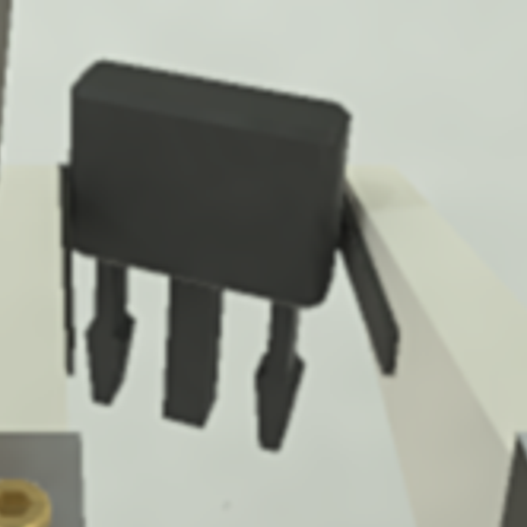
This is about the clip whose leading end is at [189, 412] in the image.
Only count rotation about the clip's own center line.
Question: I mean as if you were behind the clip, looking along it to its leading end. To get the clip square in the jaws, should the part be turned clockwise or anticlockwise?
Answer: anticlockwise
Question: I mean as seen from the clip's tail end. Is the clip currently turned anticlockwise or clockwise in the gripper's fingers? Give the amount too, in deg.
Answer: 22 deg clockwise
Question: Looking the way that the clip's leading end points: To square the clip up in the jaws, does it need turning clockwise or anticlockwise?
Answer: anticlockwise
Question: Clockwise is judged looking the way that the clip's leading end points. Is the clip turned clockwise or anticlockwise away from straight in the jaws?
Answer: clockwise
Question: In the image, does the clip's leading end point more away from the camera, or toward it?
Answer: away
